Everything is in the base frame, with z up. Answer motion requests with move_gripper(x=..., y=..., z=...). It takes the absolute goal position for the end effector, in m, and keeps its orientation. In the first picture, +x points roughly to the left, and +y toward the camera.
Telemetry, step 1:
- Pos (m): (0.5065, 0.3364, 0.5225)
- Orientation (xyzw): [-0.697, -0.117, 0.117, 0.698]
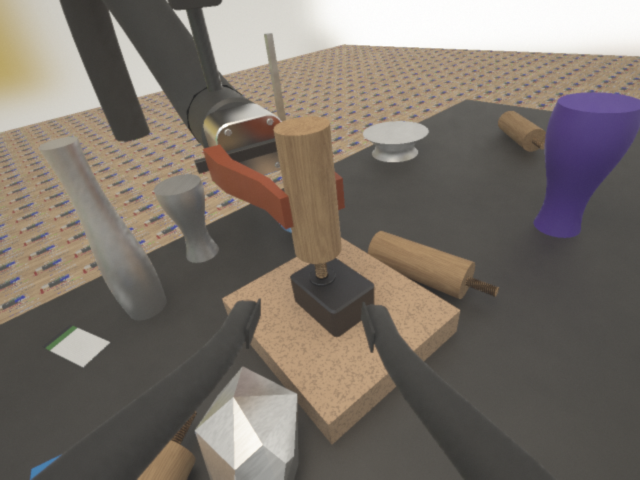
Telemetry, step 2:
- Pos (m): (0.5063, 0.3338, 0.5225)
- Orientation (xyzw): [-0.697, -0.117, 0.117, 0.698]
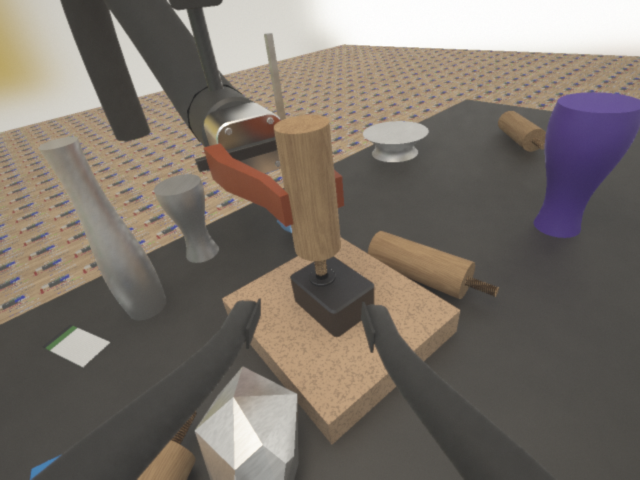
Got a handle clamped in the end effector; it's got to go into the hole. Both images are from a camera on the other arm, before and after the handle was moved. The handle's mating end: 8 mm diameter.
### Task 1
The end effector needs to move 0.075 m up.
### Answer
move_gripper(x=0.5063, y=0.3338, z=0.5975)
